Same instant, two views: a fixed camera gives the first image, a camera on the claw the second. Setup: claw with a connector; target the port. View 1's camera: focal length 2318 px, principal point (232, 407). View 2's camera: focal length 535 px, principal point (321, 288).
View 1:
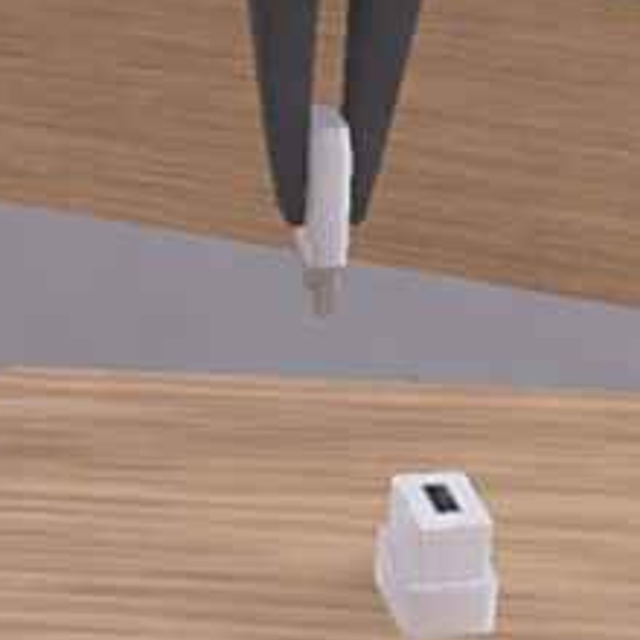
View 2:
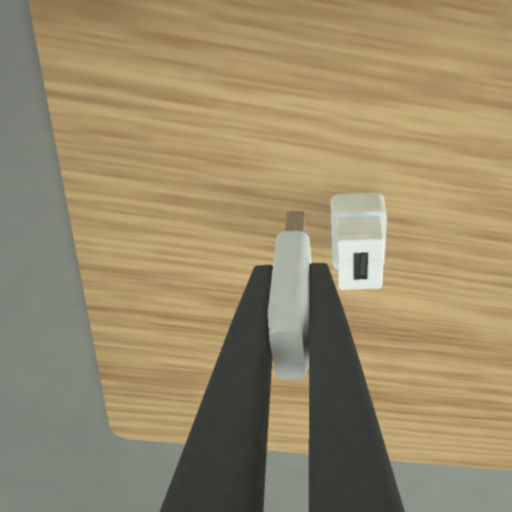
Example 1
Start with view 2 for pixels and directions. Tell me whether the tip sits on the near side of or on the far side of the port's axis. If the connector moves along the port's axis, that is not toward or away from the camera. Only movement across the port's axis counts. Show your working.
View 2: tip at (297, 229), port at (360, 266)
View 1: tip at (318, 305), port at (441, 498)
Let g be the gap along the axis, d the offset away from view 2's camera, and s the offset to the right in view 2
s ≈ -18.3 mm
In view 2 it looks -11.0 mm out along the axis: 0.67 g + 0.74 d + 0.05 s = -11.0
In view 1 it looks 38.3 mm out along the axis: 0.89 g - 0.44 d + 0.14 s = 38.3
Solving: g = 27.1 mm, d = -38.1 mm
Final answer: Near side
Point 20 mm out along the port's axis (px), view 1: (448, 409)
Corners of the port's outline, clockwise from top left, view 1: (421, 485), (444, 483), (461, 512), (437, 513)
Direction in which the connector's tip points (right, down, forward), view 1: [-0.02, 0.90, 0.43]
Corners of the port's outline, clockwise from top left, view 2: (353, 252), (368, 252), (367, 279), (353, 279)
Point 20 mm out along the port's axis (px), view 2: (364, 308)
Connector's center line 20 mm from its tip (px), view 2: (293, 283)
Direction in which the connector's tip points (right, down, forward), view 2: [0.01, -0.70, 0.71]
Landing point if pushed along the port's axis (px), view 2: (299, 172)
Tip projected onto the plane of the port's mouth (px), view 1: (311, 421)
